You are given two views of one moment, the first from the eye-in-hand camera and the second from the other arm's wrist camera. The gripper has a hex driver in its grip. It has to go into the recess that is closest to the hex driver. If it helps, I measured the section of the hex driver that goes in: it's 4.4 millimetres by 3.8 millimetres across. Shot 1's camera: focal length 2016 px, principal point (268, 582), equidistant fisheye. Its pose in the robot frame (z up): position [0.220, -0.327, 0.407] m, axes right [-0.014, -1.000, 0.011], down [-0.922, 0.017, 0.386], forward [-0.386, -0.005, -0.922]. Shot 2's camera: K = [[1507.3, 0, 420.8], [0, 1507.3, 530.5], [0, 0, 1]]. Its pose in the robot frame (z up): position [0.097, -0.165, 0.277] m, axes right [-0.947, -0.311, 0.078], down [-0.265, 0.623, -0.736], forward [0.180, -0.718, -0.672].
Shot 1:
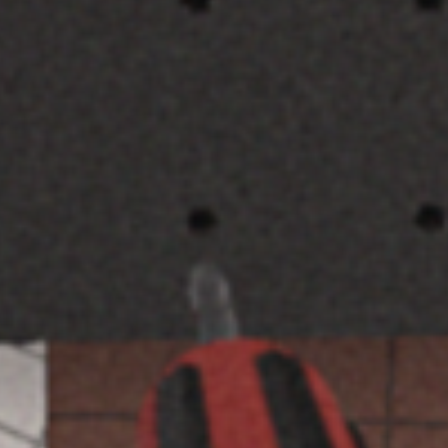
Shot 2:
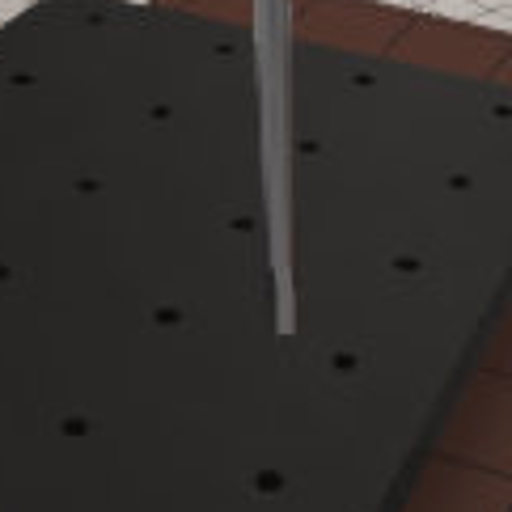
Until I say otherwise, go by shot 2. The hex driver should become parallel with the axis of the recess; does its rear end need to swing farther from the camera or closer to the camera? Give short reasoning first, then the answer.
If it were straight, the hex driver would be seen about 55° from end-on
It's seen about 60° from end-on
Its rear end leans 60 - 55 = 5° farther from the camera, so its tip points closer to the camera
=> Closer

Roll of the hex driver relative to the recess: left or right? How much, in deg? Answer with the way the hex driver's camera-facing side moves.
Can't tell exactly from this view: probably between 22° left and 12° right. I'd look again from closer, or from another side.

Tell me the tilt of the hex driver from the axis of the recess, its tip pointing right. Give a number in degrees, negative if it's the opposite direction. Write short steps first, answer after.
Tip at (284, 329)
30 mm back along its center line: (276, 115)
If it were straight, that would be at (288, 124)
The difference has a component of 12.3 px left
At about 8.27 px/mm, that's 12.3 / 8.27 = 1.5 mm
Its rear end leans asin(1.5 / 30) = 3° that way, so its tip points right
=> 3

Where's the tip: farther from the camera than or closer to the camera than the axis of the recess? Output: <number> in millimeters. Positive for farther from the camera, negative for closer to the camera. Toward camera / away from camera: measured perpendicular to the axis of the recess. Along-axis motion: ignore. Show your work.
Shot 2: tip at (284, 329), recess at (269, 480)
Shot 1: tip at (206, 278), recess at (201, 222)
Let g be the gap along the axis, d the offset away from shot 2's camera, and s the offset to the right in shot 2
s ≈ 1.8 mm
In shot 2 it looks 20.4 mm out along the axis: 0.76 g + 0.65 d = 20.4
In shot 1 it looks 1.3 mm across the axis (right is positive): 0.88 d + 0.48 s = 1.3
Solving: g = 26.4 mm, d = 0.5 mm
=> 0.5

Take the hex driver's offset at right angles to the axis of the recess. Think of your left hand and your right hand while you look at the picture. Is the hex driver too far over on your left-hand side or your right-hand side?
It's too far over on the right-hand side.

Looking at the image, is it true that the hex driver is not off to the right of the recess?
No
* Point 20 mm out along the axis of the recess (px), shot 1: (198, 255)
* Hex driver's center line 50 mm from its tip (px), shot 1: (223, 360)
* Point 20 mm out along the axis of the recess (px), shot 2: (270, 369)
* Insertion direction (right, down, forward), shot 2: [-0.08, 0.74, 0.67]
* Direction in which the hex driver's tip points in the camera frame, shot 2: [-0.02, 0.79, 0.62]
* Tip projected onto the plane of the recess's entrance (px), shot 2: (281, 478)
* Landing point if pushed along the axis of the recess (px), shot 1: (209, 232)
